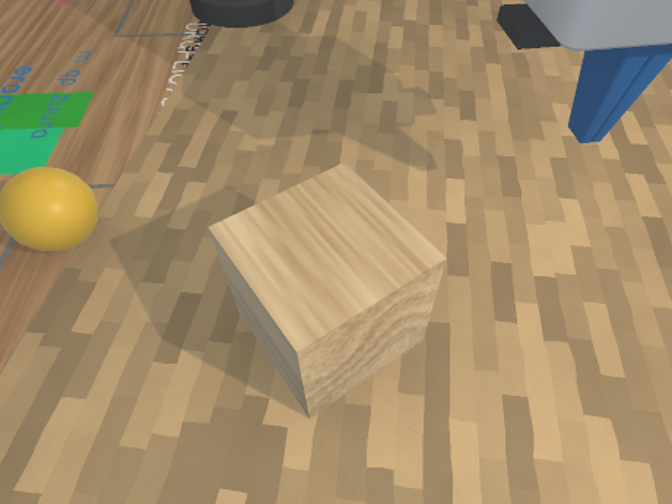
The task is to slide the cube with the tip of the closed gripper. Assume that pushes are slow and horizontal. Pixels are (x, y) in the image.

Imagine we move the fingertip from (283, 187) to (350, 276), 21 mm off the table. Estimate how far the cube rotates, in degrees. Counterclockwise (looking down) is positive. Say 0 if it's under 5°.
-33
